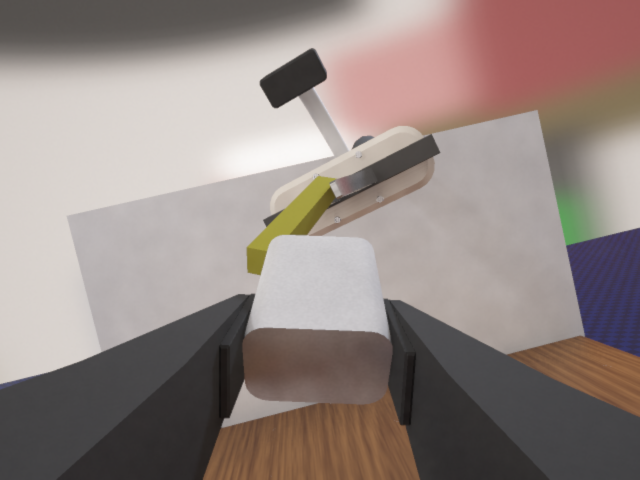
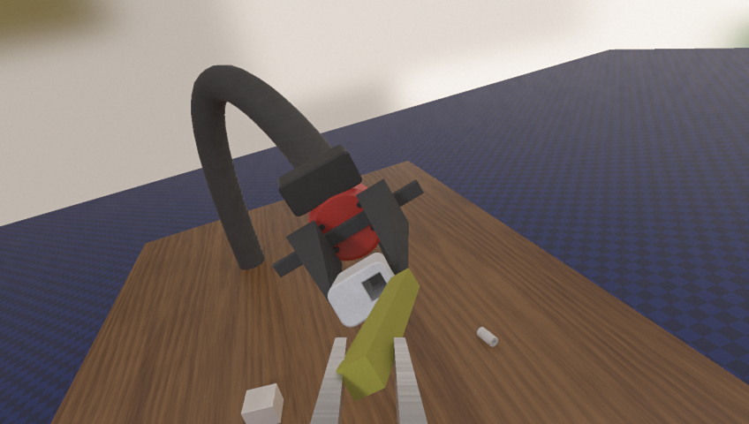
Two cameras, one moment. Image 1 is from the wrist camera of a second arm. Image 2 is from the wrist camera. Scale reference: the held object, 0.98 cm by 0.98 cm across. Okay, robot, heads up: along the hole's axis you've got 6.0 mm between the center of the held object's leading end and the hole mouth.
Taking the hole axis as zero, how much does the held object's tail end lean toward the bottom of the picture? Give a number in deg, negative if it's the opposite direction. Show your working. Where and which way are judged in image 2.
Tip at [405, 281]
50 mm back along its center line: [383, 328]
If it were straight, that would be at [416, 307]
The difference has a component of 22.6 px toward the bottom of the picture
At about 2.98 px/mm, that's 22.6 / 2.98 = 7.6 mm
Its tail end leans asin(7.6 / 50) = 9° that way, so its tip points toward the top of the picture
Answer: +9
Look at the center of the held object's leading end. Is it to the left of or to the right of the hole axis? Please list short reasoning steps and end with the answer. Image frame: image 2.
Tip at [405, 281], hole at [376, 286]
Gap along the axis ≈ 6.0 mm
Pushed straight in, it lands at [404, 279]
Its miss has a component of 28.1 px to the right
Scale that way ≈ 2.12 px/mm
Offset = 28.1 / 2.12 = 13.3 mm
Answer: right
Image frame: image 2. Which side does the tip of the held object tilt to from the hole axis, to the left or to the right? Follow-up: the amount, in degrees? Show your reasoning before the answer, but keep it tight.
Tip at [405, 281]
50 mm back along its center line: [383, 328]
If it were straight, that would be at [416, 307]
The difference has a component of 32.8 px to the left
At about 2.98 px/mm, that's 32.8 / 2.98 = 11.0 mm
Its tail end leans asin(11.0 / 50) = 13° that way, so its tip points to the right
Answer: right, 13 degrees
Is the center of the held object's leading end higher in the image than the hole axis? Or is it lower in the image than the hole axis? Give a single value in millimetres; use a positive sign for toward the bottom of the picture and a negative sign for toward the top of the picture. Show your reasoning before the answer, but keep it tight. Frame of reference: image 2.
Tip at [405, 281], hole at [376, 286]
Gap along the axis ≈ 6.0 mm
Pushed straight in, it lands at [404, 279]
Its miss has a component of 7.2 px toward the top of the picture
Scale that way ≈ 2.12 px/mm
Offset = 7.2 / 2.12 = 3.4 mm
Answer: -3.4
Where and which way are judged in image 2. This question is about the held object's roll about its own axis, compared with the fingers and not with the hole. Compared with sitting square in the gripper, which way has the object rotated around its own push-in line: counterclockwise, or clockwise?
It has rotated counterclockwise, by 32 degrees.
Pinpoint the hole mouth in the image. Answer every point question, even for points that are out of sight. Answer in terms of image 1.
[299, 263]
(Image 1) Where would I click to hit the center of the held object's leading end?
[260, 262]
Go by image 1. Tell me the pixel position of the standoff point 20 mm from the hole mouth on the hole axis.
[302, 234]
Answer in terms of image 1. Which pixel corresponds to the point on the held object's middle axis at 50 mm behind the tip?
[307, 208]
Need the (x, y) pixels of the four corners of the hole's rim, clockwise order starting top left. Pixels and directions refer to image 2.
[361, 283], [380, 272], [391, 290], [372, 301]
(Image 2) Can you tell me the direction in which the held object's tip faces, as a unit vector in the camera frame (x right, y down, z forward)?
[0.22, -0.15, 0.96]
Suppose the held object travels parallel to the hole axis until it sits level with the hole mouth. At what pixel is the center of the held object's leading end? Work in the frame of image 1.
[257, 272]
